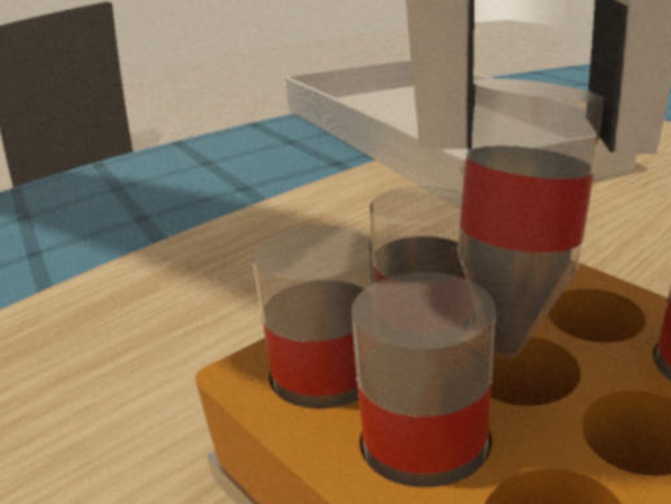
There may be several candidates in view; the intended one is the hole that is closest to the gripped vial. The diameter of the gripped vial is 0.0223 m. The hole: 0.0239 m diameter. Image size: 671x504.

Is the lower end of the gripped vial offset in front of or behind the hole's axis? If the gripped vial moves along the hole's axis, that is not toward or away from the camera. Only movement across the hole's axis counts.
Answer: in front
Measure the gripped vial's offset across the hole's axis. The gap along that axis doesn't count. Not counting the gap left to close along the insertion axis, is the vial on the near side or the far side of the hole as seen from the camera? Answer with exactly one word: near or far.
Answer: near
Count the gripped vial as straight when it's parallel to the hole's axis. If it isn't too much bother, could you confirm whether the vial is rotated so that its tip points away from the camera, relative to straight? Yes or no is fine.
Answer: No
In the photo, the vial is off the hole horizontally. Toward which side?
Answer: The left side
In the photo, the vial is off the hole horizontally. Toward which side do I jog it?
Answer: The right side
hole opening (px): (523, 368)
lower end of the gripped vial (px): (504, 351)
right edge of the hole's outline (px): (580, 372)
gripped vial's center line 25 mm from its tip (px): (521, 230)
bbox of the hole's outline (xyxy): [465, 336, 580, 405]
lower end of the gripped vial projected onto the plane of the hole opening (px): (502, 379)
